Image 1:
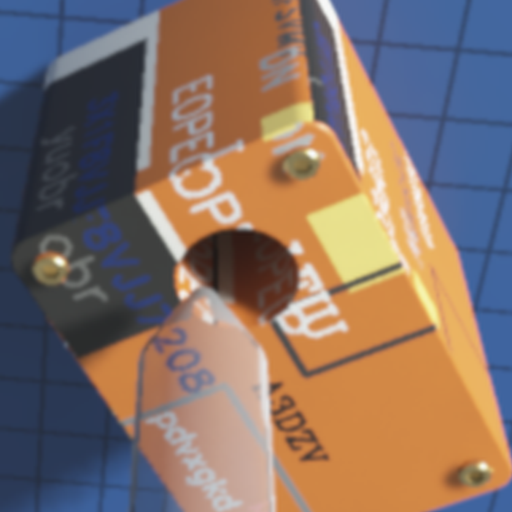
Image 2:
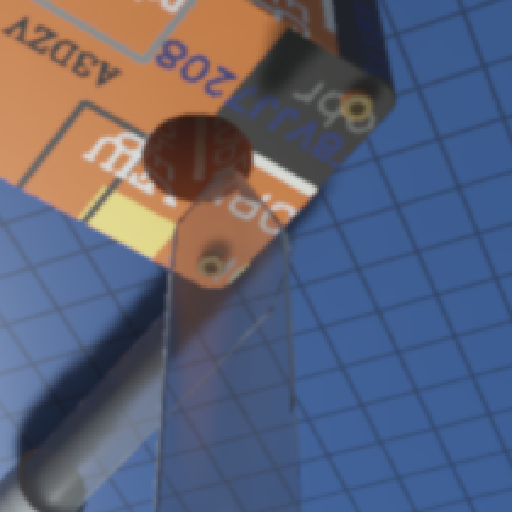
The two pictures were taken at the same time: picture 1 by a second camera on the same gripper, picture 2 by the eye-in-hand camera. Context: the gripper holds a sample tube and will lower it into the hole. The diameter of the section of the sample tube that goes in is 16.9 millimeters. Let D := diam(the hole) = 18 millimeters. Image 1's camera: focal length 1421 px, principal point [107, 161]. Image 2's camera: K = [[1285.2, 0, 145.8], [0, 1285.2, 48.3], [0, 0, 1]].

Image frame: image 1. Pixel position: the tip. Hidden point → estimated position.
[202, 299]
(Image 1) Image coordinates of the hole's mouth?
[237, 278]
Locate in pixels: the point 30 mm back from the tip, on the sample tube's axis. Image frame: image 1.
[201, 448]
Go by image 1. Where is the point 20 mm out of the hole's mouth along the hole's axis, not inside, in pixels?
[240, 368]
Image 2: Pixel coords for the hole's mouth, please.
[197, 158]
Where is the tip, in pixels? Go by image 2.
[229, 179]
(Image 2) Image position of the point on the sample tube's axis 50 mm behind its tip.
[228, 429]
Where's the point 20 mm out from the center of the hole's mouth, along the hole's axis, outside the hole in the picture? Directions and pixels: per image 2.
[194, 240]
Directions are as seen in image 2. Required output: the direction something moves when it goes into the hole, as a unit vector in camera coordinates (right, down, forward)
[0.06, -0.52, 0.85]
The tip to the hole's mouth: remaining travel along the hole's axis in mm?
7 mm
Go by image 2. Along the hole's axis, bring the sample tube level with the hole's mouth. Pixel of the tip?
[229, 153]
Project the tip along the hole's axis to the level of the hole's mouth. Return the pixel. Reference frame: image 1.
[202, 270]
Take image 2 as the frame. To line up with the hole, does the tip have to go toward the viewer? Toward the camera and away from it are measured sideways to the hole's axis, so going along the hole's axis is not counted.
no
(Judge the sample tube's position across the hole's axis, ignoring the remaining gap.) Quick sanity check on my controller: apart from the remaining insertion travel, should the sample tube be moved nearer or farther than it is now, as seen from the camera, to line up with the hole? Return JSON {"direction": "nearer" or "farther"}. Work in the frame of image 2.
{"direction": "farther"}
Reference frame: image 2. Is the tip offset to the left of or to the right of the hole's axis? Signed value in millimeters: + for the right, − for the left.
+5
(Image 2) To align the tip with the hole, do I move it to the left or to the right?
left
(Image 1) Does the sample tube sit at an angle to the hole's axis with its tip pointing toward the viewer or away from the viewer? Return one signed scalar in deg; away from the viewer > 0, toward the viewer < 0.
0
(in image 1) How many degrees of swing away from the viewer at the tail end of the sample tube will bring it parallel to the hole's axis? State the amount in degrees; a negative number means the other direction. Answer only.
0
